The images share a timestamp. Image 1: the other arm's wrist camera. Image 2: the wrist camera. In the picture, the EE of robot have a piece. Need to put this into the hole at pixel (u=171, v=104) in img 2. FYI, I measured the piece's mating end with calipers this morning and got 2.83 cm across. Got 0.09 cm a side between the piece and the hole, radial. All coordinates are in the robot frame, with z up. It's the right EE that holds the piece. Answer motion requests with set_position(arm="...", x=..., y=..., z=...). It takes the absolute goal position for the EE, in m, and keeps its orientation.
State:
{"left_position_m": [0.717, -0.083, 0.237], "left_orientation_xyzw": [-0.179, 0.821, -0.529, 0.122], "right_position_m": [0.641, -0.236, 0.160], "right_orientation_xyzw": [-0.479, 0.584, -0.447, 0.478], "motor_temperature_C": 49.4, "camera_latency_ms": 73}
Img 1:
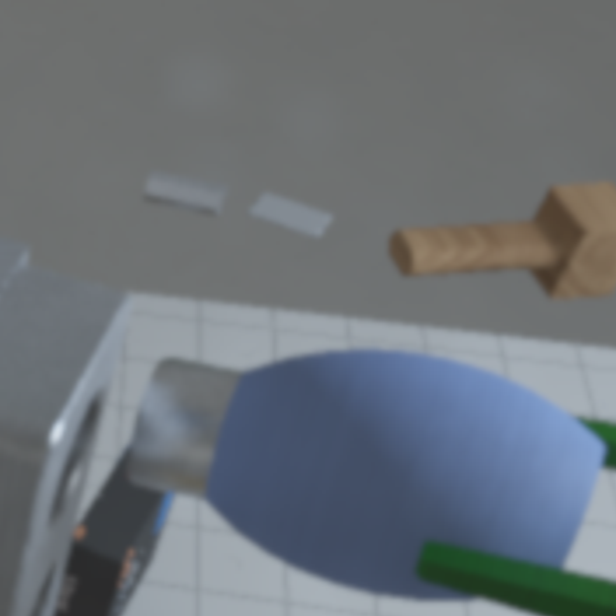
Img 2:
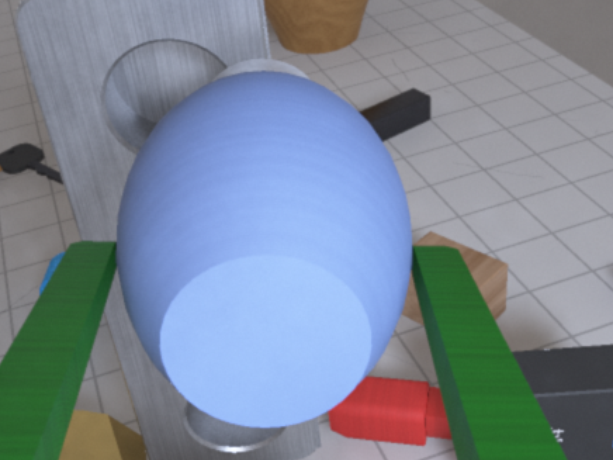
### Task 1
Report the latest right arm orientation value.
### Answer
[-0.479, 0.584, -0.447, 0.478]
